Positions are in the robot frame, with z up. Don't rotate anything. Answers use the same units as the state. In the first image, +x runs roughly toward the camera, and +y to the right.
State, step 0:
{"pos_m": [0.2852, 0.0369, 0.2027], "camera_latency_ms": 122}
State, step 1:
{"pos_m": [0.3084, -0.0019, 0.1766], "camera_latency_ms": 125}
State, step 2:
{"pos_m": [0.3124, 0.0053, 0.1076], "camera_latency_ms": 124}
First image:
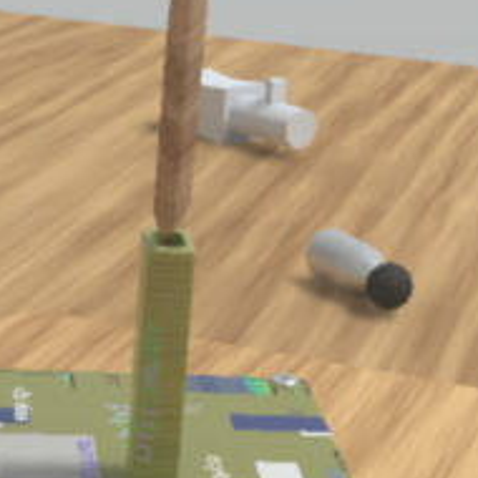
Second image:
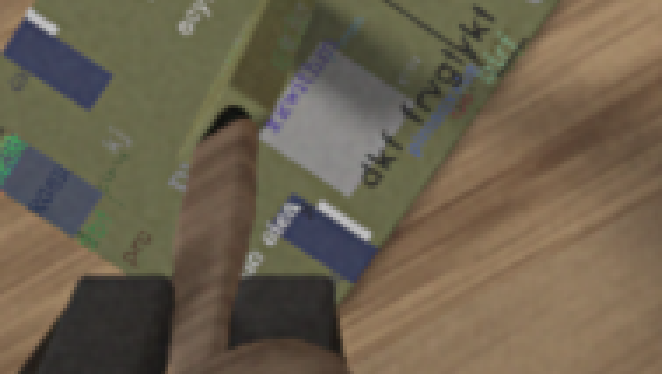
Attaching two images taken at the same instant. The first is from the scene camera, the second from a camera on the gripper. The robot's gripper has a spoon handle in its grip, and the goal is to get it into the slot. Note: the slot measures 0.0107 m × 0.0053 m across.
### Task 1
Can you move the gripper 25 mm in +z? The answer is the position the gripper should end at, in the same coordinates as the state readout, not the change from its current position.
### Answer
[0.3124, 0.0053, 0.1326]

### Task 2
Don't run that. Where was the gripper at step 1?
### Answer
[0.3084, -0.0019, 0.1766]
